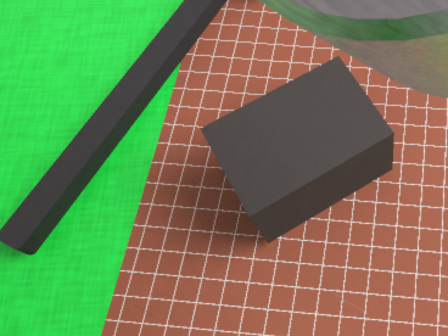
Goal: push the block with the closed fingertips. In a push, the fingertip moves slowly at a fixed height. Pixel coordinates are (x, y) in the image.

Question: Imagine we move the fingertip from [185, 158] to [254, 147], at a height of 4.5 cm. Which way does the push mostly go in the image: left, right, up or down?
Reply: right

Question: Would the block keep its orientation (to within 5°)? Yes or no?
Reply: Yes
